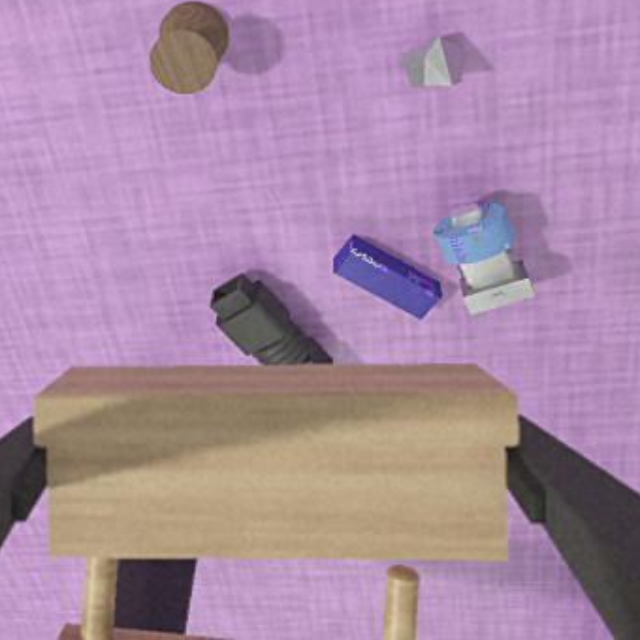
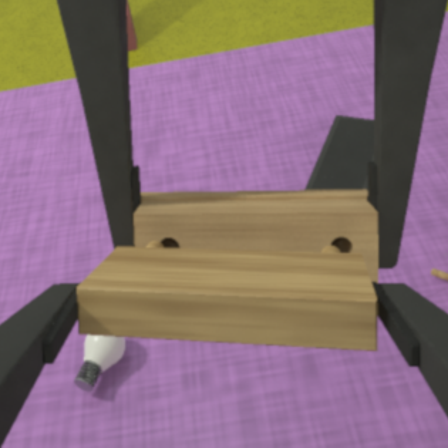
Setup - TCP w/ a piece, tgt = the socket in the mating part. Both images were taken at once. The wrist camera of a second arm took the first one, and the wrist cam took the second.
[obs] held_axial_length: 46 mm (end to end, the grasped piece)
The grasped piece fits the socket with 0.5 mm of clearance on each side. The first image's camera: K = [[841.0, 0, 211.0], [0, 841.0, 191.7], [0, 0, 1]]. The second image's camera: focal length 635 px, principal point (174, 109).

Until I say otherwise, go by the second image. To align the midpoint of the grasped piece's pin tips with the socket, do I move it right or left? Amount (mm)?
4 mm right
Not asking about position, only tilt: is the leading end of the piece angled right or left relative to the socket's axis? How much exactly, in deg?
4.9° right
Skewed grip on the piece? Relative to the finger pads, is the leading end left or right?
right
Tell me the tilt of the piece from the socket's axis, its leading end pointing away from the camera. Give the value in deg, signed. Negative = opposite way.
0.4
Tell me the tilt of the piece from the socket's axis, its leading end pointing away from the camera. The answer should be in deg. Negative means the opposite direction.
0.4
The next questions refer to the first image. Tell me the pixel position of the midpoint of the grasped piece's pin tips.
(251, 556)
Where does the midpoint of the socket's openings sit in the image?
(273, 533)
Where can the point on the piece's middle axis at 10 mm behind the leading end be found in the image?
(247, 621)
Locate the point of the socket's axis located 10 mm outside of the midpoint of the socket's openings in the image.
(275, 598)
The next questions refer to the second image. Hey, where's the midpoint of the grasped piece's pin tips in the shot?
(240, 251)
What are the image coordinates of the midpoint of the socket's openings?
(254, 247)
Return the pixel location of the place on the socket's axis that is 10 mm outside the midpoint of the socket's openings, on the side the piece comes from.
(254, 259)
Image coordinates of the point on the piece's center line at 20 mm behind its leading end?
(233, 276)
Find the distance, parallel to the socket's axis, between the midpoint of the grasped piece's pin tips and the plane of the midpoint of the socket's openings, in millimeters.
4 mm
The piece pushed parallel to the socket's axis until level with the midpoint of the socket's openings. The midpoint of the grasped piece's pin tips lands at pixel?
(241, 248)
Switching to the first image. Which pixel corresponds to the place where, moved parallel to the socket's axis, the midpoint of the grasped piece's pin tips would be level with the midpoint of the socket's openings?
(250, 533)
